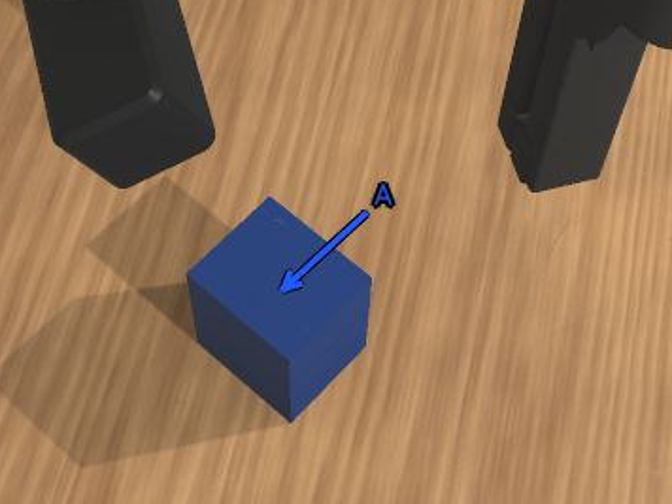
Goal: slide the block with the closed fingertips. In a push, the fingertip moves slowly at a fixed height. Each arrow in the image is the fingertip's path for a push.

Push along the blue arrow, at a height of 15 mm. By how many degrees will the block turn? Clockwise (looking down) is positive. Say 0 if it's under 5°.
-15
